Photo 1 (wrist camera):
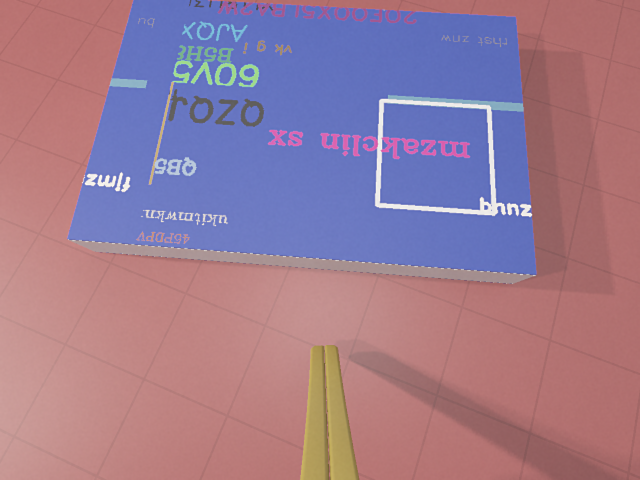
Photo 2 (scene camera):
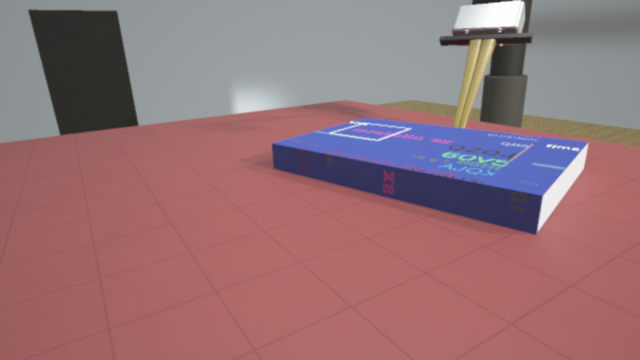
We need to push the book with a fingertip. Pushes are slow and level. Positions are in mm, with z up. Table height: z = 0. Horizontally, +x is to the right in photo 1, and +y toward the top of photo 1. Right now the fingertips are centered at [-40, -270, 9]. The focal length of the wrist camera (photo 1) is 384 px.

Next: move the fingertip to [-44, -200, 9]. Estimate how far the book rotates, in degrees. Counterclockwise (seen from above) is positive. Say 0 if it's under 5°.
0

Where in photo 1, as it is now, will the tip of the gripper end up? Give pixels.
[317, 200]

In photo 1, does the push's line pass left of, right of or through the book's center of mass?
Through it

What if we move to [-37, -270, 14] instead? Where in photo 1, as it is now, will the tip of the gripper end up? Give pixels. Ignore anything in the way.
[333, 347]

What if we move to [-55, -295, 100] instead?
[251, 475]
